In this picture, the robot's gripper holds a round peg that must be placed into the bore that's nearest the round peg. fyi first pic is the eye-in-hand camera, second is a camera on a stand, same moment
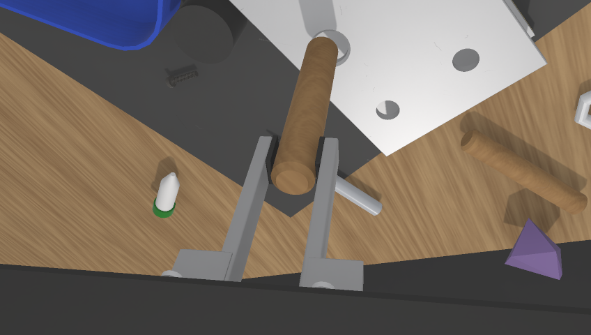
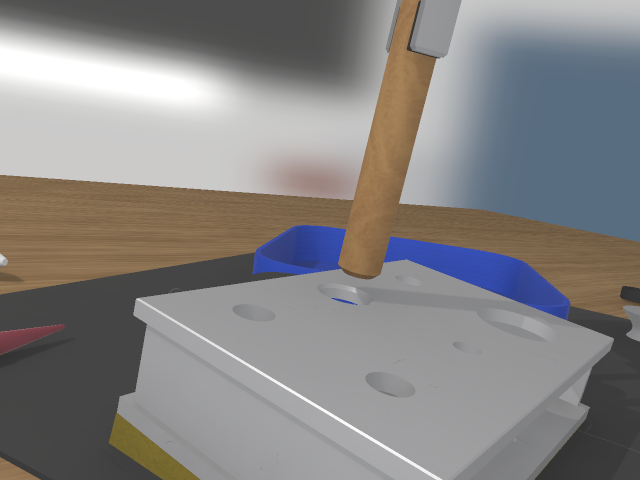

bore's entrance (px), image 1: [329, 48]
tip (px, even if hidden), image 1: [322, 49]
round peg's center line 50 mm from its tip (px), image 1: [308, 111]
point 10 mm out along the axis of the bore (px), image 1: [327, 59]
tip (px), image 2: [358, 273]
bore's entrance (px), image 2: [345, 293]
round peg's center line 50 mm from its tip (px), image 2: [394, 126]
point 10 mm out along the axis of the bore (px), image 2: [352, 265]
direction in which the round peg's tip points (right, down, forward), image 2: [-0.22, 0.95, 0.22]
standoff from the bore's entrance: 6.8 mm
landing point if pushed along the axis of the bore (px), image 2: [353, 292]
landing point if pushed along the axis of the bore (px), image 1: [324, 42]
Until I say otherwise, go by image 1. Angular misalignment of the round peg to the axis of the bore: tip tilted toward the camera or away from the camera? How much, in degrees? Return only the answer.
0.0°
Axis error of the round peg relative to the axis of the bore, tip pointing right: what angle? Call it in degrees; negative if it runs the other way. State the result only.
-0.2
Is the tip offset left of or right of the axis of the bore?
left
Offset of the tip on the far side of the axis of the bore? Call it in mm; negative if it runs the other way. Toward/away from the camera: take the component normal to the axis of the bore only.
-2.6
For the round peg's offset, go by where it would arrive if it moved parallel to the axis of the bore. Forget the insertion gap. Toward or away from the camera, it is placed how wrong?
Too much toward the camera
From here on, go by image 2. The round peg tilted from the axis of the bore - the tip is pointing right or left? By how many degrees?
left, 0.1°
